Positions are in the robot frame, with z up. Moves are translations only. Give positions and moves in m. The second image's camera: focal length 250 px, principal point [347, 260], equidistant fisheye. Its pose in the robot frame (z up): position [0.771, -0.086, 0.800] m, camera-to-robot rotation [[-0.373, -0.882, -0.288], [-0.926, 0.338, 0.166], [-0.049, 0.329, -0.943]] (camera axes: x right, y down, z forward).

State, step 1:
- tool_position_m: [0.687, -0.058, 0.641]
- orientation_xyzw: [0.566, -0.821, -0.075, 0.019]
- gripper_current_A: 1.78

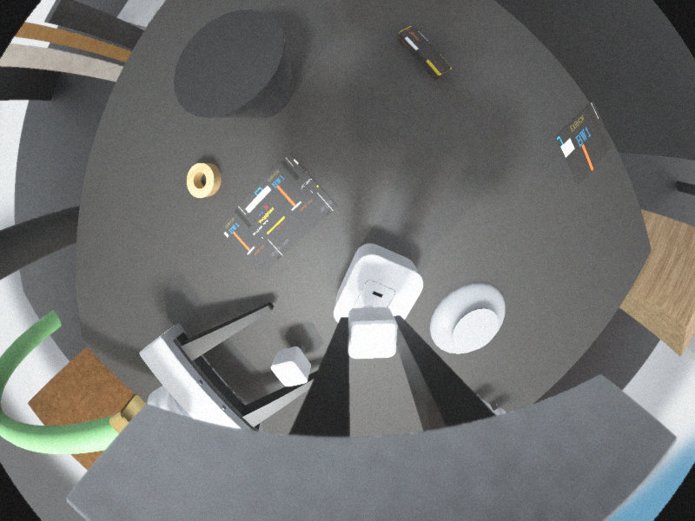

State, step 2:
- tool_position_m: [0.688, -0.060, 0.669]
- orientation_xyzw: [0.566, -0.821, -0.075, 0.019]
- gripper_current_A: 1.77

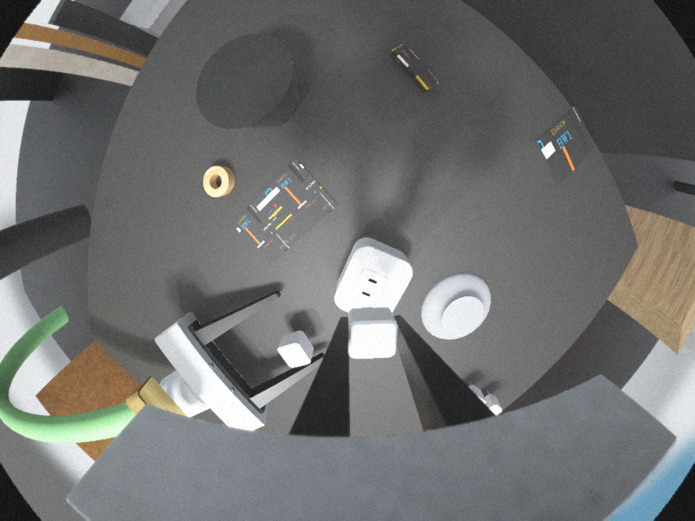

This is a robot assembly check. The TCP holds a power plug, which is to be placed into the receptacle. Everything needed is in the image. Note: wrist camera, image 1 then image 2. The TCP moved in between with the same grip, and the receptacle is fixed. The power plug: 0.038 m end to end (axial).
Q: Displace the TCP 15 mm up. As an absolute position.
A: [0.688, -0.060, 0.684]
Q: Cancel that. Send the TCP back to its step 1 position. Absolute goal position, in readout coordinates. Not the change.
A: [0.687, -0.058, 0.641]
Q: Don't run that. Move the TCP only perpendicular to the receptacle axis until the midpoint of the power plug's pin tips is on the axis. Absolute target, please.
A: [0.692, -0.064, 0.669]
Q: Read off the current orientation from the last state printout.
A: [0.566, -0.821, -0.075, 0.019]
